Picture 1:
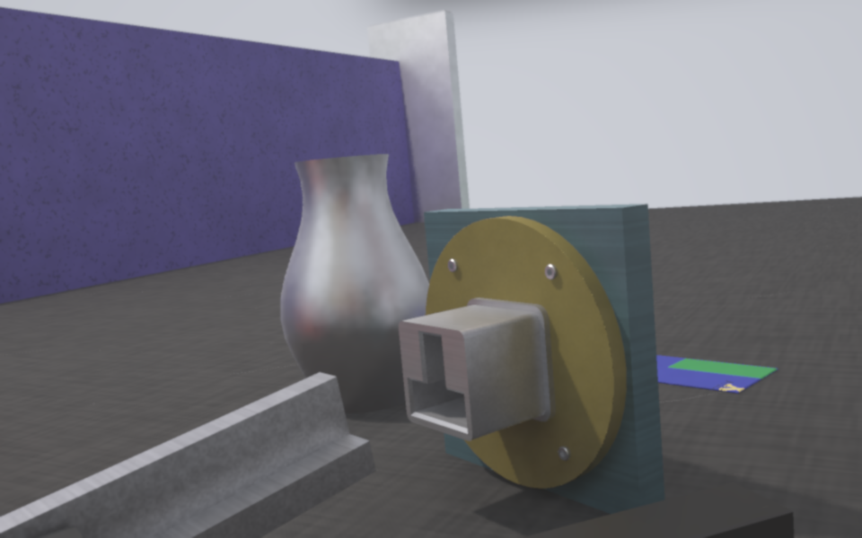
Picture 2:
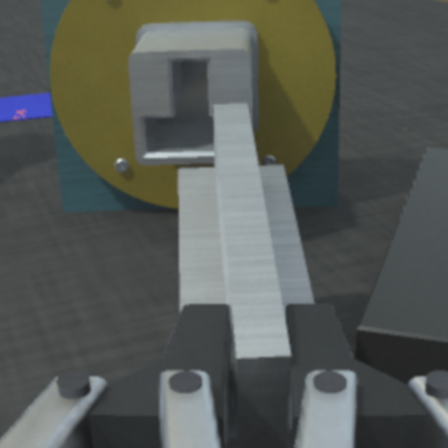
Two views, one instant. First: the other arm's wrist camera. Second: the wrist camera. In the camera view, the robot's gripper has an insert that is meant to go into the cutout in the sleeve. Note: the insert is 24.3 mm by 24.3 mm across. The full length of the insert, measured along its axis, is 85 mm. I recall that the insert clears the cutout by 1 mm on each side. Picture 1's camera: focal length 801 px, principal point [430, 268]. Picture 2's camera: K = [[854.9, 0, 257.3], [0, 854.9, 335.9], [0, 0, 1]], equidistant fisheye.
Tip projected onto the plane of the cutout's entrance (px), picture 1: [458, 382]

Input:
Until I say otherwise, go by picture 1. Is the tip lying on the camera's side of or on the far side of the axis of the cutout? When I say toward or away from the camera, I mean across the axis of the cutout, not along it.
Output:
Camera's side

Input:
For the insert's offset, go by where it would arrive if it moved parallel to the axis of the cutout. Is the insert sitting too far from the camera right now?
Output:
No
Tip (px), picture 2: [230, 152]
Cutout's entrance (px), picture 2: [191, 108]
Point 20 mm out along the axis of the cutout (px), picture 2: [185, 130]
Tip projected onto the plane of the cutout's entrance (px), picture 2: [235, 104]
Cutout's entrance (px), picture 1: [433, 378]

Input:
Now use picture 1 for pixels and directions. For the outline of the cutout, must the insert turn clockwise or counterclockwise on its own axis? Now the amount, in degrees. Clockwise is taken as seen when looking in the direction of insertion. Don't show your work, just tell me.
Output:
Counterclockwise, 0.9°
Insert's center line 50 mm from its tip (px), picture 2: [246, 279]

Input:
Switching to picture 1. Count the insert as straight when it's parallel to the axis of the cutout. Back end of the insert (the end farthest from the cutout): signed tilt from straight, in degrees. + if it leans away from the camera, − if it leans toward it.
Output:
-1.7°

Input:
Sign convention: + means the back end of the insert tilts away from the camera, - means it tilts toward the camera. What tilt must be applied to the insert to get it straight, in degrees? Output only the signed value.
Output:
+1.7
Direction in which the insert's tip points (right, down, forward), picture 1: [0.72, -0.29, 0.63]
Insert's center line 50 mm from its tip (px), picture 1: [156, 509]
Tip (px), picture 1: [338, 417]

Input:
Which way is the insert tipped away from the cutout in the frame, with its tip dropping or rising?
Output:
rising

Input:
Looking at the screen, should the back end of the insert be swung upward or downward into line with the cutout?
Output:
upward
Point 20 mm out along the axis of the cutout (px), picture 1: [378, 394]
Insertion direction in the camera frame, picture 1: [0.80, -0.14, 0.59]

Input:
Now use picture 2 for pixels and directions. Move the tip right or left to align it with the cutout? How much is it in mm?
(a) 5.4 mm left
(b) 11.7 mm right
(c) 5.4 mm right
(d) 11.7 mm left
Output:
d

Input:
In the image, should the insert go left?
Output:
Yes

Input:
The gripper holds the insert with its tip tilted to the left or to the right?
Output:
The tip is tilted to the left.

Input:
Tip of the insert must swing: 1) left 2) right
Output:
2
